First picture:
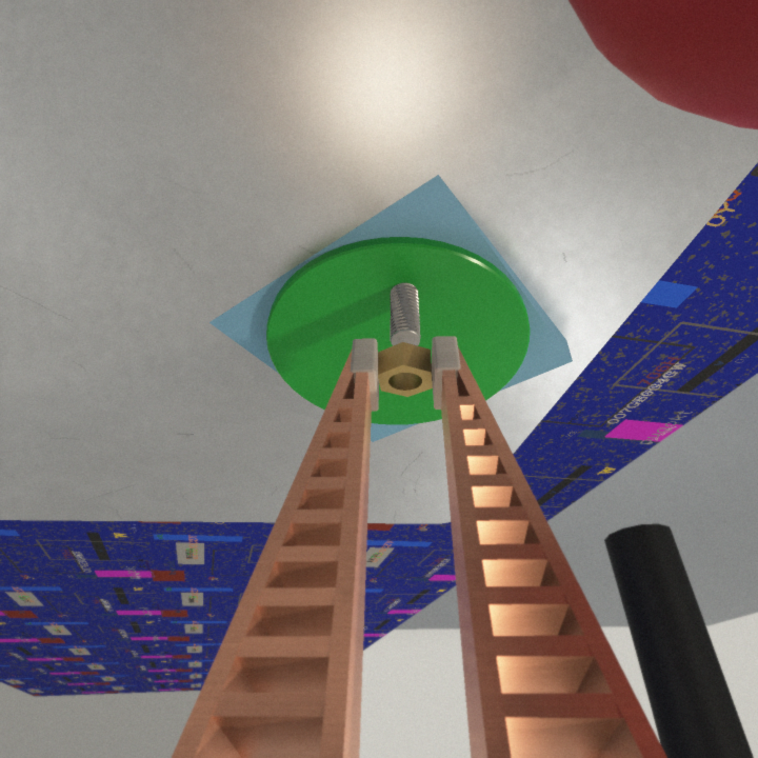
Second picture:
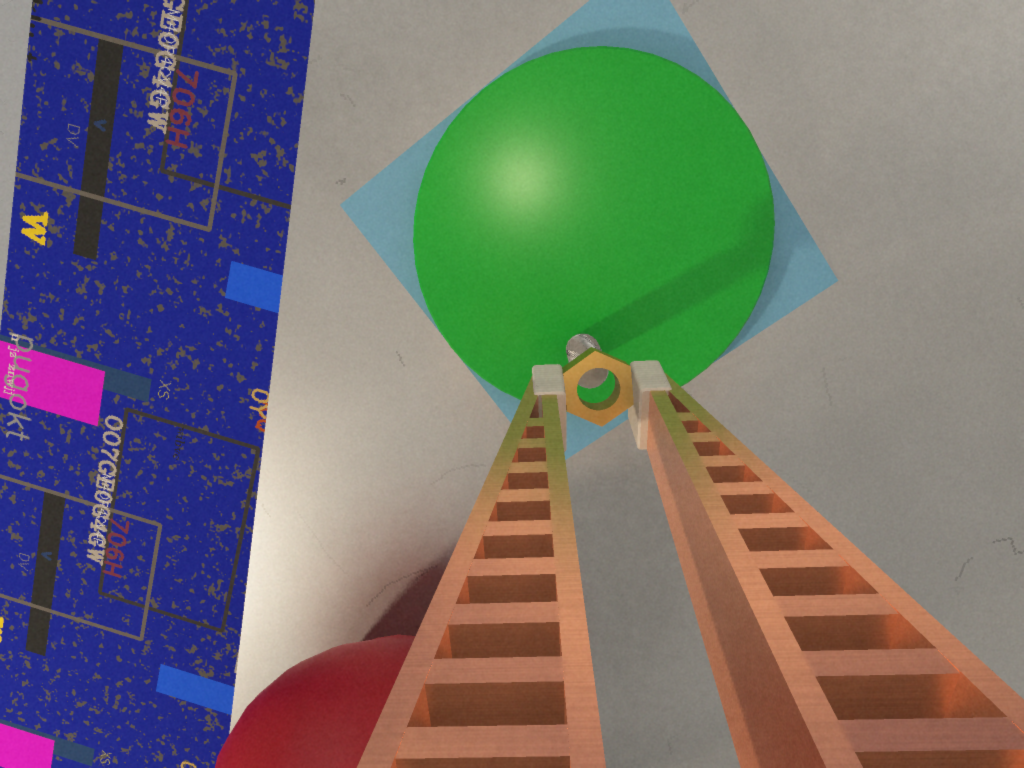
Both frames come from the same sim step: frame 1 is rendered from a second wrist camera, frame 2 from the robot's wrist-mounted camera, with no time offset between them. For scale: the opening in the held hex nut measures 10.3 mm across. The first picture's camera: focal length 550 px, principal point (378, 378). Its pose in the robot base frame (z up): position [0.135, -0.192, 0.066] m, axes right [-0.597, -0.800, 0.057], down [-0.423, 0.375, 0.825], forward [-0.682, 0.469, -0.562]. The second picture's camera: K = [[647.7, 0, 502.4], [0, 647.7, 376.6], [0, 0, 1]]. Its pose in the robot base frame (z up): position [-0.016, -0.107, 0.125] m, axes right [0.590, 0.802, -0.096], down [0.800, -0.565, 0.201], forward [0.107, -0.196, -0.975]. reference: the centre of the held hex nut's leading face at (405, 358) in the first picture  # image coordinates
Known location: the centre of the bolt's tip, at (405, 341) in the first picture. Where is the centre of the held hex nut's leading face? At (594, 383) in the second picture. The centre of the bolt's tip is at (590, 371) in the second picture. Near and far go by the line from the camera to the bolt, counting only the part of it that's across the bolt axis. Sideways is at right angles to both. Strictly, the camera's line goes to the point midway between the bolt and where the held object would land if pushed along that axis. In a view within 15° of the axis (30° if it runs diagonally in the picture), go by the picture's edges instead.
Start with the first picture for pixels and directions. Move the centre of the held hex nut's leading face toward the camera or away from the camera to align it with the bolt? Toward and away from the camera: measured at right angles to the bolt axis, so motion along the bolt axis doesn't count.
away

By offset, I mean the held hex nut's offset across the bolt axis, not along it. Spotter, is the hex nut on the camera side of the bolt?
Yes

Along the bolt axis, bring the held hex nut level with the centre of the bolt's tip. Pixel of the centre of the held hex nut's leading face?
(404, 339)

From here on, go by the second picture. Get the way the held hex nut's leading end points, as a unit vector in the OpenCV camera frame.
[0.02, -0.16, 0.99]

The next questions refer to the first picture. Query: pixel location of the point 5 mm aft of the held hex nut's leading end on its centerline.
(405, 372)

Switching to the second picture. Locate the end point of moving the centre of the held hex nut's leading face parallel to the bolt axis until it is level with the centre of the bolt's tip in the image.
(591, 373)

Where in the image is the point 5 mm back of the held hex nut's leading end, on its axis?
(596, 386)

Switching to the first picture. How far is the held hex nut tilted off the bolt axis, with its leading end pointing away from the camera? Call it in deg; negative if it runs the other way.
-7.5

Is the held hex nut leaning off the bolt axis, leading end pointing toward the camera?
yes

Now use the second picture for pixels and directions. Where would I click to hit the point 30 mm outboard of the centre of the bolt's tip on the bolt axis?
(604, 410)

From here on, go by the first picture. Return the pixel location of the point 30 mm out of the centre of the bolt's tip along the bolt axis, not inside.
(407, 416)

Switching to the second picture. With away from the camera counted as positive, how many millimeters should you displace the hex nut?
-0.7 mm

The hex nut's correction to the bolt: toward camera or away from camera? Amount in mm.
Toward camera, 0.7 mm.
